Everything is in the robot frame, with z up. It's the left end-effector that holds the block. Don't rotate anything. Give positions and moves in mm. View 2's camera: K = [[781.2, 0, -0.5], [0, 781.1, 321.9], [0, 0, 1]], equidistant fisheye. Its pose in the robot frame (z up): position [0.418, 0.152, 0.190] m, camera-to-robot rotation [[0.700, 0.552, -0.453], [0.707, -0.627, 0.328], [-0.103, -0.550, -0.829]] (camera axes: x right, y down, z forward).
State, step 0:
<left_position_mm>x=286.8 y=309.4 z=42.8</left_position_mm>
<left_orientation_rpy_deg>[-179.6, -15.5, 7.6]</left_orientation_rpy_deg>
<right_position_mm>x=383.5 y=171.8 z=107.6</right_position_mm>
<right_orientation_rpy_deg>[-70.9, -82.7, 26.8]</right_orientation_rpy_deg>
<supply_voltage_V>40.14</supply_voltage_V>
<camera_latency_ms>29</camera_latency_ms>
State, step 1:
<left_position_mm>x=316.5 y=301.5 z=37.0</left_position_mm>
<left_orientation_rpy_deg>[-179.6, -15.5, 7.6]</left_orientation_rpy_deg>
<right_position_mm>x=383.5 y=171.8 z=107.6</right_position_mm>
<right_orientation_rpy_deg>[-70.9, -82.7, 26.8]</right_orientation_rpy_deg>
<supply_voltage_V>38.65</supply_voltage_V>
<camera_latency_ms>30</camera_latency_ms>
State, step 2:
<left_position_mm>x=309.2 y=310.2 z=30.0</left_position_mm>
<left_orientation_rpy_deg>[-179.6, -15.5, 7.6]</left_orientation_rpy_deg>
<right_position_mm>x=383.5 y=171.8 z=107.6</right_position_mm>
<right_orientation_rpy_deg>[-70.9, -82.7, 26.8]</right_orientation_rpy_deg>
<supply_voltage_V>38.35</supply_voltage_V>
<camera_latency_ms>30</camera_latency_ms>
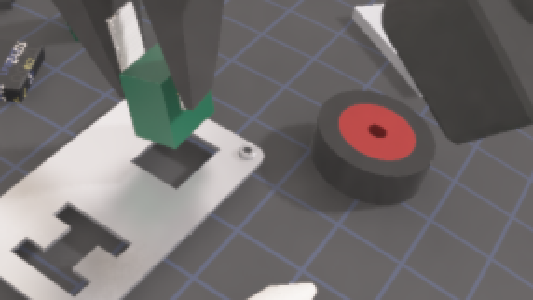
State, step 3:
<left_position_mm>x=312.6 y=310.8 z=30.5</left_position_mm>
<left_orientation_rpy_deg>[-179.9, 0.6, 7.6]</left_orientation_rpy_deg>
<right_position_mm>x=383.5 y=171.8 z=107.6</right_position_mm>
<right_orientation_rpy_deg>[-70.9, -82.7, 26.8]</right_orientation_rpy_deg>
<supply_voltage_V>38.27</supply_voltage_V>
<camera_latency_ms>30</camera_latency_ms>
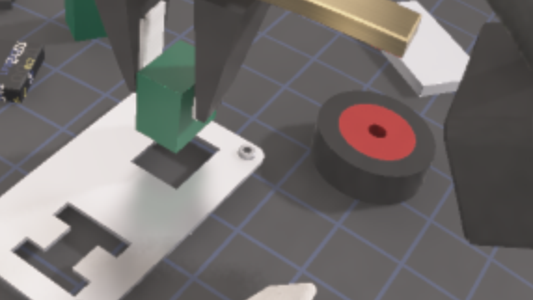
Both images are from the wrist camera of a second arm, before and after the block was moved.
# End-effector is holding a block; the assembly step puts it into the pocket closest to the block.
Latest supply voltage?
38.27 V
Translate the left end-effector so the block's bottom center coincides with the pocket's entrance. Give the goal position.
x=315.4 y=308.3 z=20.0
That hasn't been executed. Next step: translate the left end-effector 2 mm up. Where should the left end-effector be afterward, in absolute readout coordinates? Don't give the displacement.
x=312.6 y=310.8 z=32.5
